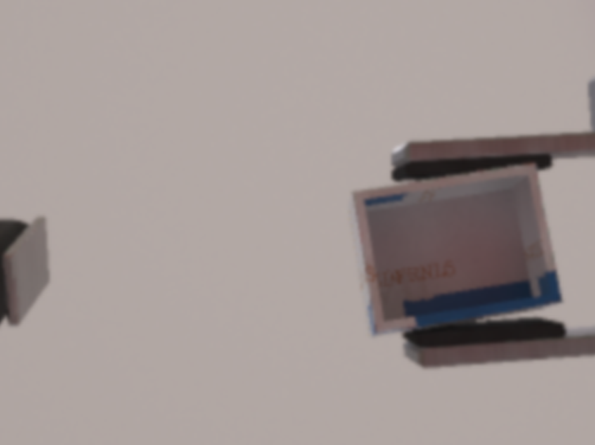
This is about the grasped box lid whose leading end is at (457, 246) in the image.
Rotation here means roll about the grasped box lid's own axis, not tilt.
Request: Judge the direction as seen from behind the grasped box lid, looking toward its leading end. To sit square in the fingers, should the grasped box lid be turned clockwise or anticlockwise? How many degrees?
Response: 5° anticlockwise
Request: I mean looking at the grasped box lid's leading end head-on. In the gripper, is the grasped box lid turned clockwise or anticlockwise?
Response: Anticlockwise
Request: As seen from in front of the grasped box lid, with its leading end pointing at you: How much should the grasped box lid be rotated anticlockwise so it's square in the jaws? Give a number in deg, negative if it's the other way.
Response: -5
